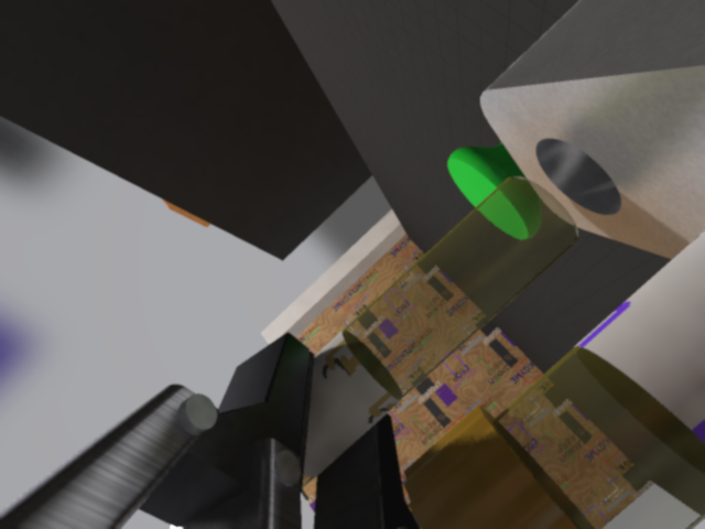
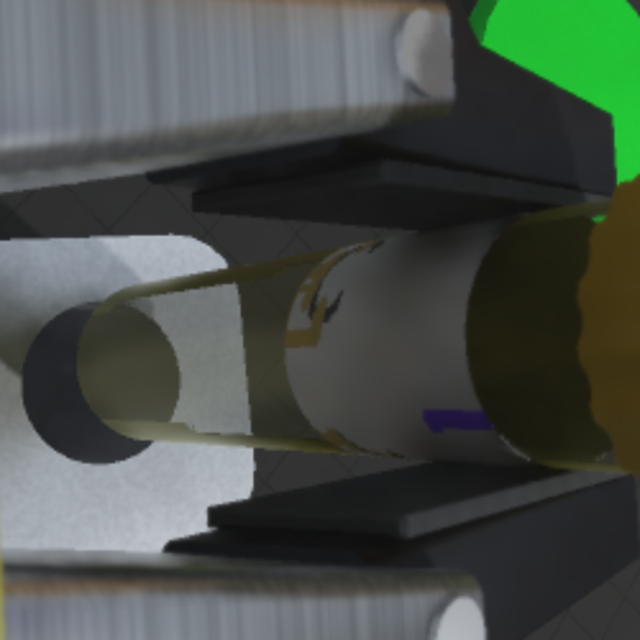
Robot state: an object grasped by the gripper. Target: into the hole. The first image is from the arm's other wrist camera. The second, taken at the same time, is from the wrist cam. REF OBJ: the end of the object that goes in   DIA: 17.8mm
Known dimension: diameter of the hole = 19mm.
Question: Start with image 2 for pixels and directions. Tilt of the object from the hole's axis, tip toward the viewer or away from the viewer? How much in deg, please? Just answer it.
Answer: 0 degrees
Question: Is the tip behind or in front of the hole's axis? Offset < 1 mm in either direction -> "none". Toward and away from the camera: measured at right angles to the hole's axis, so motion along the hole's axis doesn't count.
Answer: behind
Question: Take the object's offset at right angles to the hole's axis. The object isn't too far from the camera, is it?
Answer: Yes, it is.
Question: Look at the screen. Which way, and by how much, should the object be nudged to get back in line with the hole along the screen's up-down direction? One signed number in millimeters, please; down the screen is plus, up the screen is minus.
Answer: +2.2 mm
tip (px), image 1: (543, 207)
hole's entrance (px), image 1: (575, 177)
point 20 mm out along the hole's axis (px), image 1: (495, 251)
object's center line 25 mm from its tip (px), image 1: (447, 294)
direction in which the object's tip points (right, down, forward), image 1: [0.73, -0.68, -0.07]
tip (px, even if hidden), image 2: (150, 361)
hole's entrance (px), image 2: (104, 382)
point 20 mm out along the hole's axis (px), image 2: (178, 380)
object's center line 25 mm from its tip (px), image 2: (258, 355)
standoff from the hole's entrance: 6.8 mm
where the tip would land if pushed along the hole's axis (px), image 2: (126, 362)
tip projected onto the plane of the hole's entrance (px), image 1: (570, 183)
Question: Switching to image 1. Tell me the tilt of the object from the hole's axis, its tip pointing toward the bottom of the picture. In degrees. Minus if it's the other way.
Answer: 0
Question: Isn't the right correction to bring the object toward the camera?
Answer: Yes
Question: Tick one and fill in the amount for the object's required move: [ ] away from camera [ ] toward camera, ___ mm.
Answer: Toward camera, 3.5 mm
